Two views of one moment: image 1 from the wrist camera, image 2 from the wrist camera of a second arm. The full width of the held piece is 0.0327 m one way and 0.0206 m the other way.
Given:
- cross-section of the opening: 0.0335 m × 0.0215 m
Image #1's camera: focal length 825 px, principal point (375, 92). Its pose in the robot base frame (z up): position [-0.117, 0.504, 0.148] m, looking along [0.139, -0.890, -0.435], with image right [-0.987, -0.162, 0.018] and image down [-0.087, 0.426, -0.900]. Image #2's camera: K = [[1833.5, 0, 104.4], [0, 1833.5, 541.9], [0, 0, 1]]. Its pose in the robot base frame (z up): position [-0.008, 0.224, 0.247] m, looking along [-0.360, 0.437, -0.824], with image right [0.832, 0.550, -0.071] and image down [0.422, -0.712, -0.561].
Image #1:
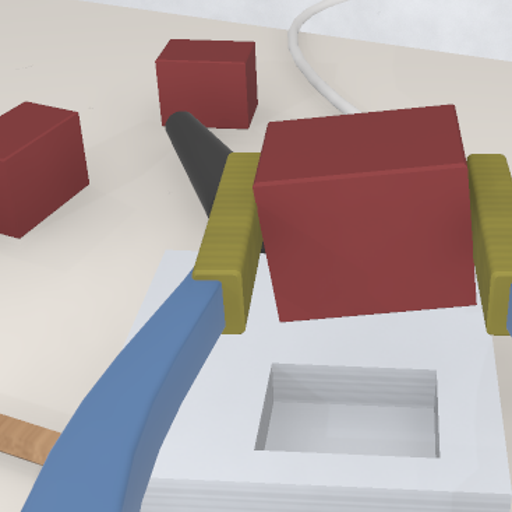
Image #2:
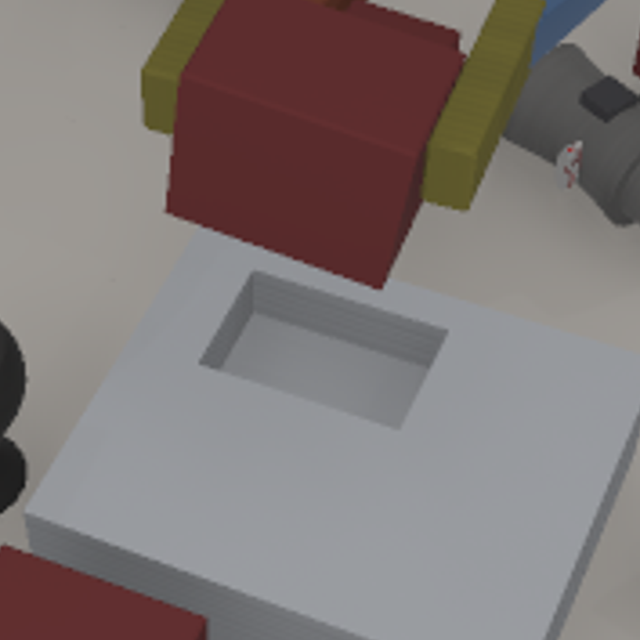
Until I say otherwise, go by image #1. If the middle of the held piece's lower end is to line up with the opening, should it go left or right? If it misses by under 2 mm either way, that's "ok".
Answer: Left
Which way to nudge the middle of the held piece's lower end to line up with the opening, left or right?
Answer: Left
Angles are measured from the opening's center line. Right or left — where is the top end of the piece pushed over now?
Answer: It is pushed over to the left.
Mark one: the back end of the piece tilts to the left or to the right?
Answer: left
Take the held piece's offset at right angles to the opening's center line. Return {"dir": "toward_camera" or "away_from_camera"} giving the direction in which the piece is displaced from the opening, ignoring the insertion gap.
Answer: {"dir": "away_from_camera"}
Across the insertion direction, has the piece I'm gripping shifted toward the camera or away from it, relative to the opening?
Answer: It has shifted away from the camera.
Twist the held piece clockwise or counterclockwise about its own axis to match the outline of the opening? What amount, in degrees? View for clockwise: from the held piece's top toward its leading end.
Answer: Clockwise, 2°
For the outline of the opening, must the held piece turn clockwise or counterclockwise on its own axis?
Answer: Clockwise
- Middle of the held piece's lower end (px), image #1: (377, 276)
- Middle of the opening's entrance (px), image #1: (350, 407)
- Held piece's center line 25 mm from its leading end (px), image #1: (361, 153)
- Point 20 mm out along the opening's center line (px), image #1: (351, 326)
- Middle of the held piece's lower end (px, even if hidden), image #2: (297, 204)
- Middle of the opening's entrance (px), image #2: (323, 347)
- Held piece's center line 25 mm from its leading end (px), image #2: (322, 75)
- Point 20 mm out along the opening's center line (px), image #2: (327, 259)
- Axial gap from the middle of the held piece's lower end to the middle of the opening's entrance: 30.6 mm
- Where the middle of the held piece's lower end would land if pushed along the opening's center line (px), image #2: (294, 343)
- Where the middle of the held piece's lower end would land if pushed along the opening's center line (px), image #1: (374, 404)
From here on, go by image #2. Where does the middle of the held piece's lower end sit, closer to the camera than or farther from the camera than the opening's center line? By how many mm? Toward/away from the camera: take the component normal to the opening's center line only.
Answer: Farther, 0.7 mm
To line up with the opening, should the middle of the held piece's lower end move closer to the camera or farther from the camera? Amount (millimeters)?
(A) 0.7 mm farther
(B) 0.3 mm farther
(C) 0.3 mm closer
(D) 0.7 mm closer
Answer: D
